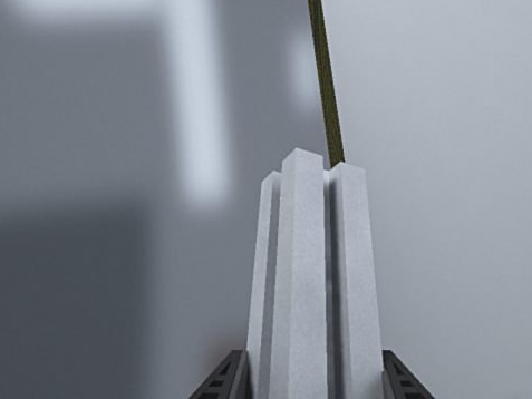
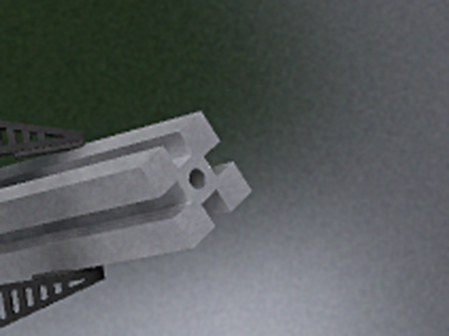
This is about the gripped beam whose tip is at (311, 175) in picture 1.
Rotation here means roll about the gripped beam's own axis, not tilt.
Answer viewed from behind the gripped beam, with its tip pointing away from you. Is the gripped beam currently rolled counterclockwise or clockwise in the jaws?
clockwise
